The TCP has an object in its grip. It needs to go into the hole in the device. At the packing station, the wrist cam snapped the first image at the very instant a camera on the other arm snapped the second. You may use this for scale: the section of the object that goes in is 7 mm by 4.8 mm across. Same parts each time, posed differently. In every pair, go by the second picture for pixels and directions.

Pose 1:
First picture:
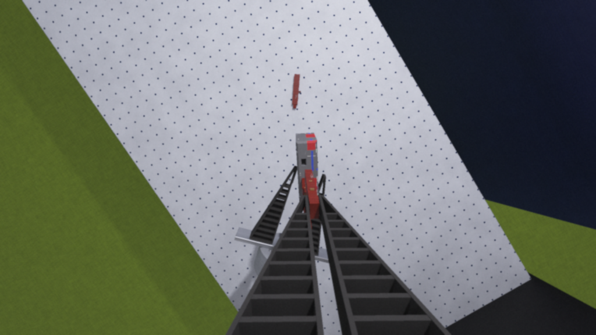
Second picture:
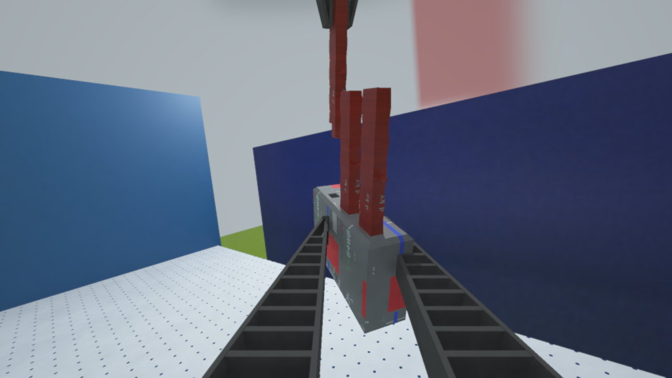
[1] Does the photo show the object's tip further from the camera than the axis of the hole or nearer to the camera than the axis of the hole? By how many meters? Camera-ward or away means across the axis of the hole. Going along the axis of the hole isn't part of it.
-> Further, 0.0020 m

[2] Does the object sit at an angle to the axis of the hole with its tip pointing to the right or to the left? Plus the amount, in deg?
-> Left, 1 degree

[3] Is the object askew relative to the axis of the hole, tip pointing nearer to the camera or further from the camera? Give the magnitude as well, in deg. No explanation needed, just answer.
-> 0 degrees

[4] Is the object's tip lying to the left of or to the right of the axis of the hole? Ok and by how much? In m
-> Right, 0.0021 m
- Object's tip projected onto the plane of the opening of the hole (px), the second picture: (337, 194)
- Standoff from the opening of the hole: 0.0376 m

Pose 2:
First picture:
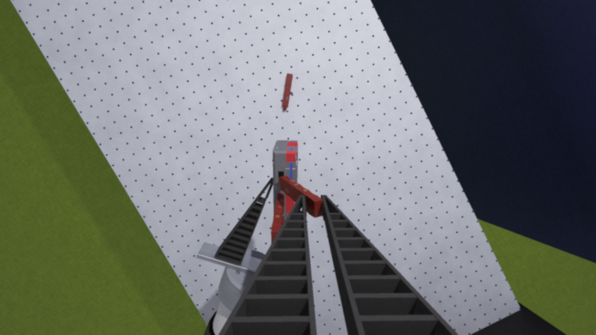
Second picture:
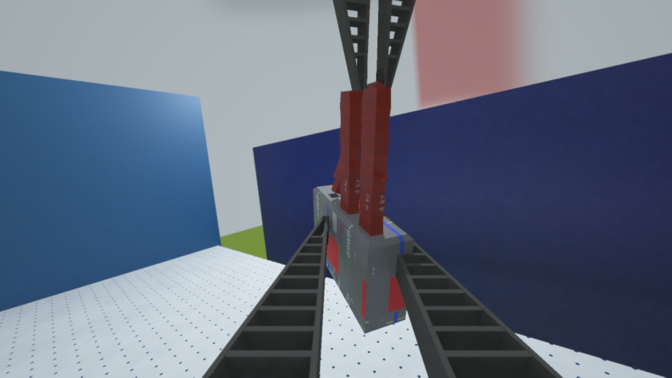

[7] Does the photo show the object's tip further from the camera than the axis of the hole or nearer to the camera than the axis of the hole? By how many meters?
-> Nearer, 0.0037 m

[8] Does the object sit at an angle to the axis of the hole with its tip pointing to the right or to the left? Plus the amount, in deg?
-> Left, 21 degrees

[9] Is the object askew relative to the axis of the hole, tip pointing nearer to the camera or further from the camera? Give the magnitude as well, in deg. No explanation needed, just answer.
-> Nearer, 14 degrees

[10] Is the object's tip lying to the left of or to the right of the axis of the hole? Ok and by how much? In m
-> Right, 0.0013 m
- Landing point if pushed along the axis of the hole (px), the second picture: (336, 197)
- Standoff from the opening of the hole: 0.0033 m

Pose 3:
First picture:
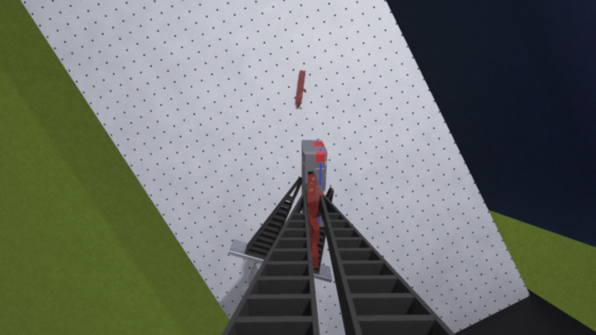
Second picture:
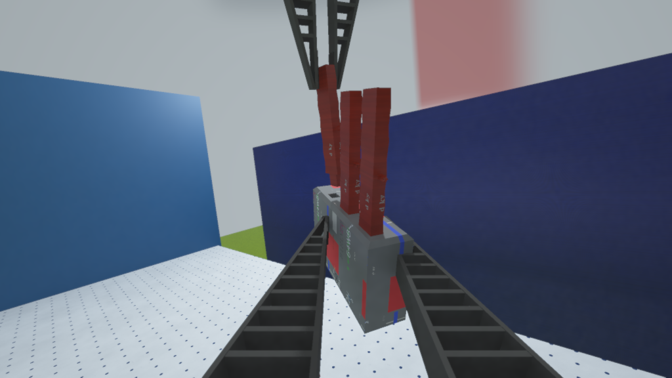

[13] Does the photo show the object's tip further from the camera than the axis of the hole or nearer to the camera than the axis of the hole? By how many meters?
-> Further, 0.0009 m

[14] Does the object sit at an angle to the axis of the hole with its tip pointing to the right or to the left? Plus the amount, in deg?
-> Right, 6 degrees

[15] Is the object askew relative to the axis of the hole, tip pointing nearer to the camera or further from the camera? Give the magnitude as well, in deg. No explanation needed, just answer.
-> Nearer, 4 degrees

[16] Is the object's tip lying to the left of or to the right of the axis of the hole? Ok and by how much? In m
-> Right, 0.0019 m
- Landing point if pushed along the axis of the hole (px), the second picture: (336, 194)
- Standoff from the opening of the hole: 0.0065 m

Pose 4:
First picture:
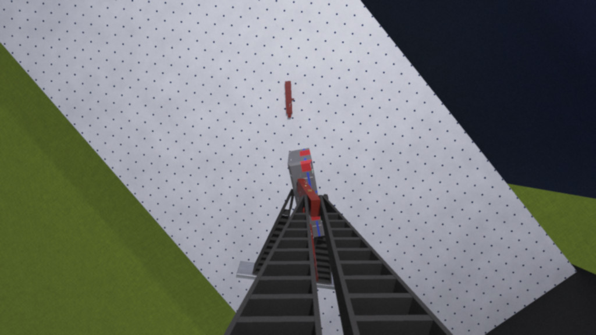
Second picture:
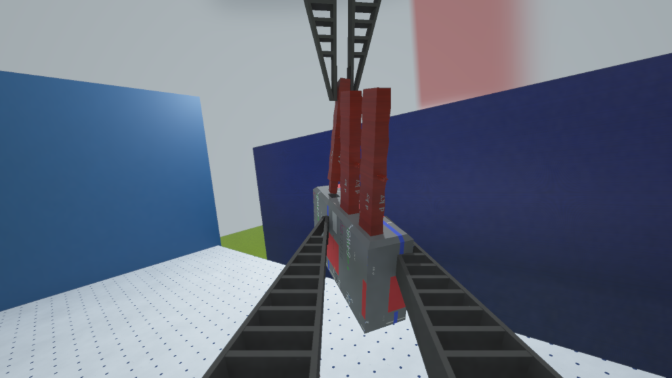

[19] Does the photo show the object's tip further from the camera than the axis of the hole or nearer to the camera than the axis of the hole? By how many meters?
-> Further, 0.0032 m

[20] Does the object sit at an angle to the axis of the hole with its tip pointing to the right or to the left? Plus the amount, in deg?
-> Left, 6 degrees

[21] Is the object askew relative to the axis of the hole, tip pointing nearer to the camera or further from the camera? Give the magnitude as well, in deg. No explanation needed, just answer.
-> Nearer, 10 degrees

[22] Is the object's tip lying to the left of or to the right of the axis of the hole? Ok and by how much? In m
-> Left, 0.0010 m
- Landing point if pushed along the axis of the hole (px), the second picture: (332, 193)
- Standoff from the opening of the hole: 0.0009 m
